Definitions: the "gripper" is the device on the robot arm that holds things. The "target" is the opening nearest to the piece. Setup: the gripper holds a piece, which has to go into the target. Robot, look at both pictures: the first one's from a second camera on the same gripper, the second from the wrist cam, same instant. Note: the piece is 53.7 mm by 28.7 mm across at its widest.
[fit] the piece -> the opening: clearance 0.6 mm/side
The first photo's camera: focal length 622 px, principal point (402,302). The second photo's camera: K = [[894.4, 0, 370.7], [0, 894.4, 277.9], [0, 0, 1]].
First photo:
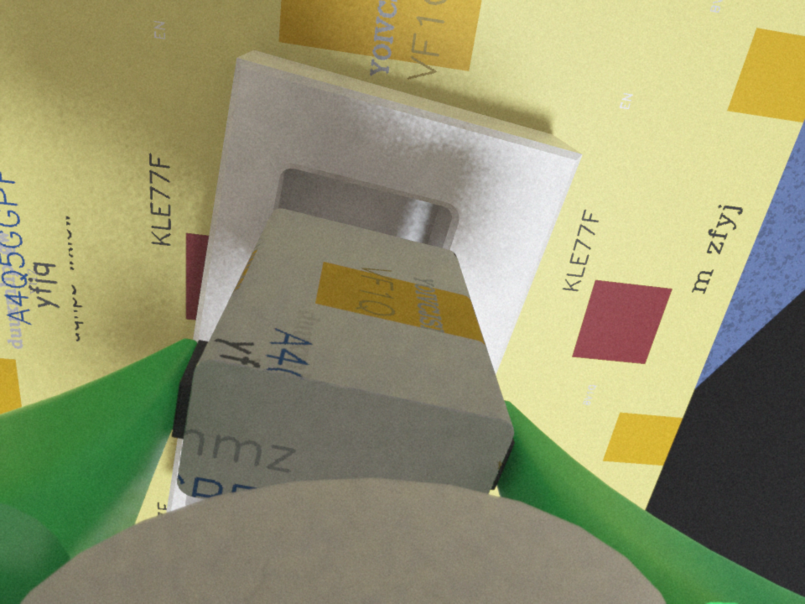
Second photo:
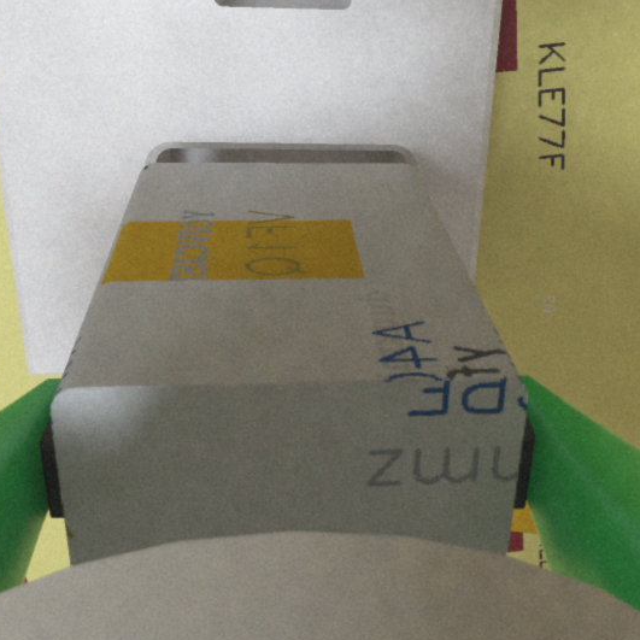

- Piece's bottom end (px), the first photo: (356,275)
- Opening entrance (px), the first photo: (359,234)
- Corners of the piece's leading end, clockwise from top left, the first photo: (272,205), (460,252), (431,338), (254,298)
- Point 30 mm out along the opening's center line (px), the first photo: (359,271)
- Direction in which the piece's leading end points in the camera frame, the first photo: [-0.04, -0.43, 0.90]
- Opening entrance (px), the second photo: (283,217)
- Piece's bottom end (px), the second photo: (281,232)
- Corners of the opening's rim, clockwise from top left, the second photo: (153,150), (409,153), (402,277), (161,278)
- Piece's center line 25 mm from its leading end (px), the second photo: (284,286)
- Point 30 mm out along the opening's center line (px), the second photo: (283,274)
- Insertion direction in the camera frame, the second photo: [-0.09, -0.43, 0.90]
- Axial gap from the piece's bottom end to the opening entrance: 21.0 mm
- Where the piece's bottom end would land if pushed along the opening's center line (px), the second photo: (281,195)
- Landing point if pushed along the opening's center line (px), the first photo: (356,249)
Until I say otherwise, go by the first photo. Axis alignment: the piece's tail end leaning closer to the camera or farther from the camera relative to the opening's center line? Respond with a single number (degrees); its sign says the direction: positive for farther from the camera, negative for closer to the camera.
0
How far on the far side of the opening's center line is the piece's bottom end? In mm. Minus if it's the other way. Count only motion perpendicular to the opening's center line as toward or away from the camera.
4.9
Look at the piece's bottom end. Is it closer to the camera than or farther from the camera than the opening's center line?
Farther
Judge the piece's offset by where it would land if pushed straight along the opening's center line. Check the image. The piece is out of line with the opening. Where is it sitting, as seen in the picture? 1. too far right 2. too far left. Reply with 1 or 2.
2
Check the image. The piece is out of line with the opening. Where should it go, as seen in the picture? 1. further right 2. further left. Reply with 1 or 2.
1
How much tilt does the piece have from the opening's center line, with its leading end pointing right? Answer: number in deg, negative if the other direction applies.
1
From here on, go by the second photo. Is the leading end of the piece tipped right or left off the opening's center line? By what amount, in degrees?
1° left
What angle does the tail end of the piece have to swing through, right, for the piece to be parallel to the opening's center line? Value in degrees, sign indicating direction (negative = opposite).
-1
